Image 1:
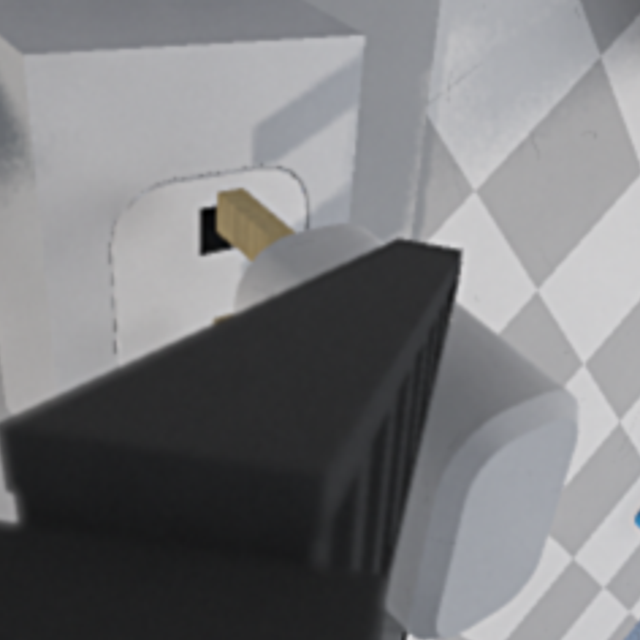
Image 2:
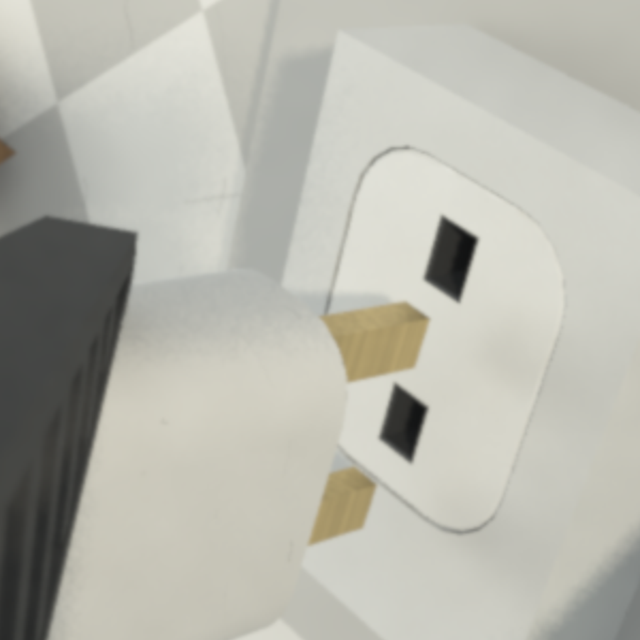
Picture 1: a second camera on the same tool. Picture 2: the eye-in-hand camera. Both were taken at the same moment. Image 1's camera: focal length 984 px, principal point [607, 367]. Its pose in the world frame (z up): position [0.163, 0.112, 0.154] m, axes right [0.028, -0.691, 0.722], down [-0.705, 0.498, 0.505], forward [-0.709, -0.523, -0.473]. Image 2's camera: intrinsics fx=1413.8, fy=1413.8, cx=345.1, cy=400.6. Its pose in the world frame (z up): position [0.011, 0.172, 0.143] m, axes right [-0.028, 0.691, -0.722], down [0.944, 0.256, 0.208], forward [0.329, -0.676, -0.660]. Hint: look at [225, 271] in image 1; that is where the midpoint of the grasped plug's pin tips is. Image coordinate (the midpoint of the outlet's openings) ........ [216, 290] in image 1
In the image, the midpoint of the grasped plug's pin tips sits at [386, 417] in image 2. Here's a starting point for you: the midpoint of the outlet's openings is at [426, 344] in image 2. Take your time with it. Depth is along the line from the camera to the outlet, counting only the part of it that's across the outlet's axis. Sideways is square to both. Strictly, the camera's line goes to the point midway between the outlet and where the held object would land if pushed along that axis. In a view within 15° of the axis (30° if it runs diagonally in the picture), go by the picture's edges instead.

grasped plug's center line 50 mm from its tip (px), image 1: [431, 462]
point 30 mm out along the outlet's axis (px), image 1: [325, 386]
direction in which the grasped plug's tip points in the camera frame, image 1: [-0.71, -0.54, 0.45]
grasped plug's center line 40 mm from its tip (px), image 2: [94, 492]
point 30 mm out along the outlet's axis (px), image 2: [222, 398]
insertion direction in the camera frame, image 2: [0.72, -0.21, 0.66]
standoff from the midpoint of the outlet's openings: 6.1 mm
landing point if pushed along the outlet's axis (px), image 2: [423, 406]
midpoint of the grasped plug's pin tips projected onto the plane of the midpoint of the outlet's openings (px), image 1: [204, 253]
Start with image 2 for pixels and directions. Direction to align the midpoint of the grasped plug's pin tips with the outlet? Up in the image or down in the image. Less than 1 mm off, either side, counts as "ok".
up
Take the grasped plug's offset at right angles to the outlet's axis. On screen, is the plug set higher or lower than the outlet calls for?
lower
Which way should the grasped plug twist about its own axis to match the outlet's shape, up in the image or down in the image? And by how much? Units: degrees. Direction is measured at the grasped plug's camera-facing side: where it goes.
0.0 degrees
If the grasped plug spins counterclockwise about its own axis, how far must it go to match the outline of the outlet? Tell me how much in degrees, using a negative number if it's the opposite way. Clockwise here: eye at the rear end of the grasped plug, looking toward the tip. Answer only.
0.0
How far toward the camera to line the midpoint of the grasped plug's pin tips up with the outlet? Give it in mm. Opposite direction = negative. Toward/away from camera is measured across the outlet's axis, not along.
3.3
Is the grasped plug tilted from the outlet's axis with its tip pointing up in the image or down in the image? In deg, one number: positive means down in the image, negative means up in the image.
2.0
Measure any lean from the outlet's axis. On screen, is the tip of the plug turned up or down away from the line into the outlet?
down
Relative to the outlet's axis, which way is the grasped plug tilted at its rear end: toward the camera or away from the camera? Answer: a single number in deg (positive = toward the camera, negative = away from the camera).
1.7
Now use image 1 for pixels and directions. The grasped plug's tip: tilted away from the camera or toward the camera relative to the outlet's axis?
toward
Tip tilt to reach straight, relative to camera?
2.1° away from the camera.
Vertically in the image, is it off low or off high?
High
